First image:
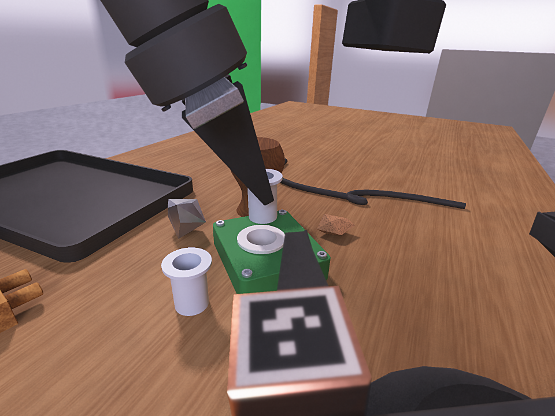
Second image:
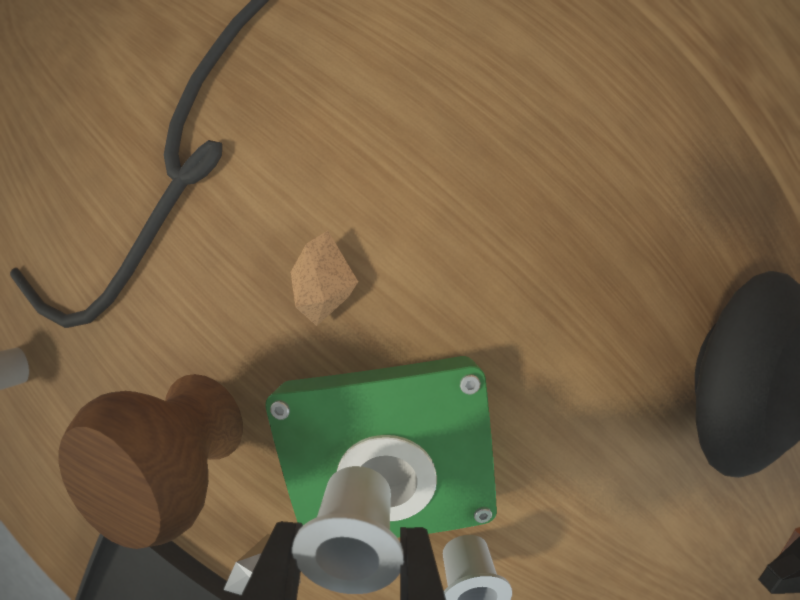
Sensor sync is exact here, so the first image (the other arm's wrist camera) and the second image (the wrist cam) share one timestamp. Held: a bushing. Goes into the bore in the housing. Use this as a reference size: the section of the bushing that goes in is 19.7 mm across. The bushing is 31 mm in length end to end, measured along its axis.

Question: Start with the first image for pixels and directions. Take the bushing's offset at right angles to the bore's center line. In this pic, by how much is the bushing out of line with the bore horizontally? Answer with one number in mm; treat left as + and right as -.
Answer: -0.8 mm
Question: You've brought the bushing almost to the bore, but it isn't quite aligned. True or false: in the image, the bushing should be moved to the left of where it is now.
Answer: True
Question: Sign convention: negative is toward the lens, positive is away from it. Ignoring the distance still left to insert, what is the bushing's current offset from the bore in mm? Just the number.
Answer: 8.5
